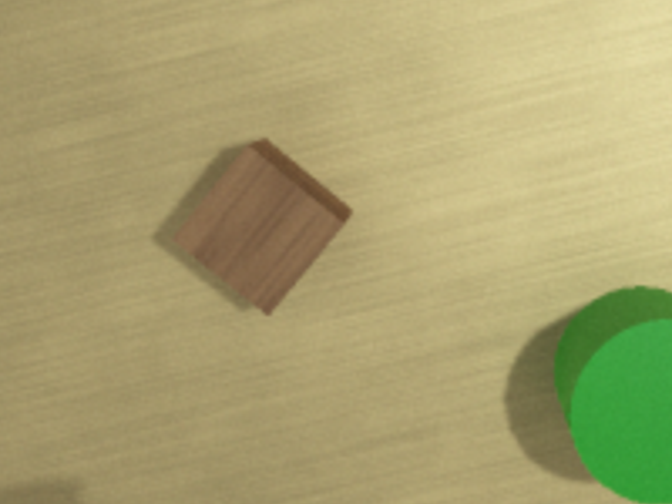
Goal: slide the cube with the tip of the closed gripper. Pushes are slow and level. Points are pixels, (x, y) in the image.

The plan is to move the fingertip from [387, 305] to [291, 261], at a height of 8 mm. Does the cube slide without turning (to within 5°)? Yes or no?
No
